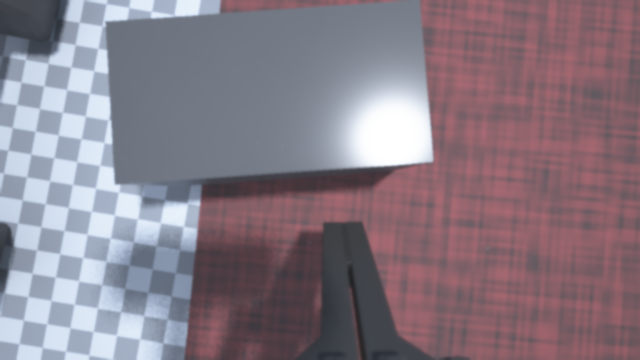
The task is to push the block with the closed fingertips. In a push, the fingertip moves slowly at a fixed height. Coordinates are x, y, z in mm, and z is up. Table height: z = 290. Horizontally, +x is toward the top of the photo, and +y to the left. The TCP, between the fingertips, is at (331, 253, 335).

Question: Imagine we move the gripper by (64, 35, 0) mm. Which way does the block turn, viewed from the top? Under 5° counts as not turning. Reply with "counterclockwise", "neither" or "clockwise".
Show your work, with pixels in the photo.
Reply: The push goes from (342, 233) to (256, 78).
In the photo, it goes mostly up.
The center of mass is at (278, 110). Projected to the push's height, it's at (274, 101).
The push's line passes through the center of mass.
Pushing up, through the center of mass, slides it with almost no turn.
Answer: neither

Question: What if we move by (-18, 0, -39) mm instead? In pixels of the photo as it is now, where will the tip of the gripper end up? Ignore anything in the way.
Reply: (337, 257)

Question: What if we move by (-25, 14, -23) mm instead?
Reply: (309, 280)

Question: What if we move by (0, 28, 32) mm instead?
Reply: (261, 247)

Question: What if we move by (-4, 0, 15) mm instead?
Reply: (346, 251)

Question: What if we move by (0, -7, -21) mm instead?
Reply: (354, 227)

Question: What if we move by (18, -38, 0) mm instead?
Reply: (434, 188)
